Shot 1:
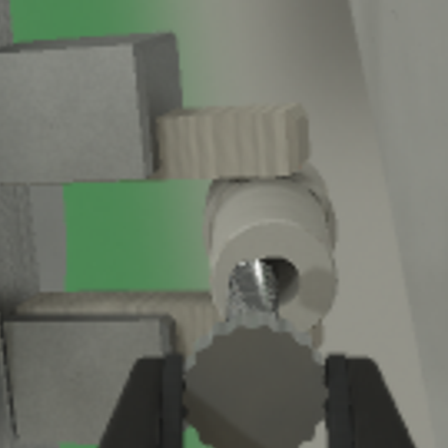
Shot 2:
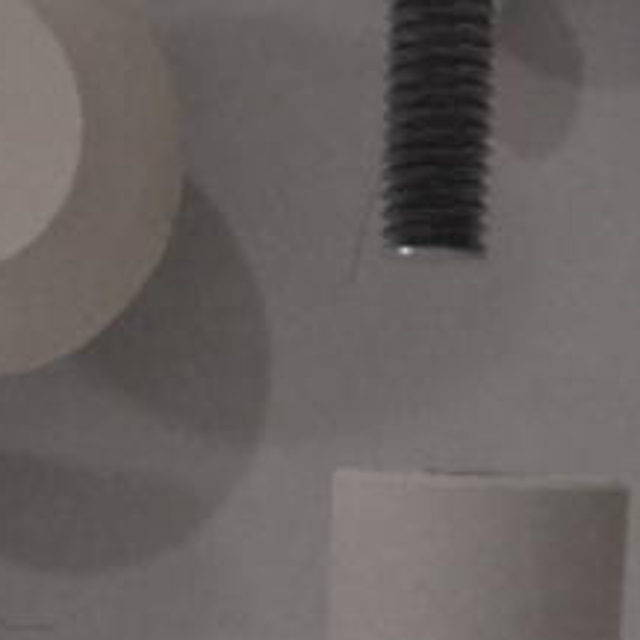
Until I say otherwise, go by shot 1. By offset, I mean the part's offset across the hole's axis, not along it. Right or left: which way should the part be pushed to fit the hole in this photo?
It should be pushed to the right.
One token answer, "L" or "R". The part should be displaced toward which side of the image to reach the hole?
R
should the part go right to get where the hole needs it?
yes
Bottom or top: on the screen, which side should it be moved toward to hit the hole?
bottom
